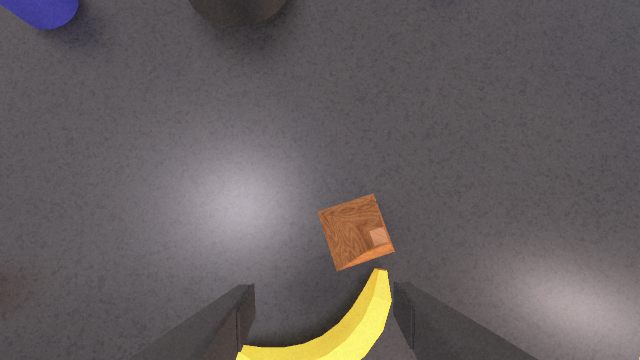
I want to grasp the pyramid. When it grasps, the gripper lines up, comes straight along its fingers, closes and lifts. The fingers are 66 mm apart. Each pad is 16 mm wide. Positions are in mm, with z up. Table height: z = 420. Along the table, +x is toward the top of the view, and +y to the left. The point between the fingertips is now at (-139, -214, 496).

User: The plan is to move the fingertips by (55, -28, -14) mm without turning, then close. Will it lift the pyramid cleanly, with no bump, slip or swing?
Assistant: No.

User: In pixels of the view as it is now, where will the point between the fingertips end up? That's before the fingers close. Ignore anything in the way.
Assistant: (372, 189)
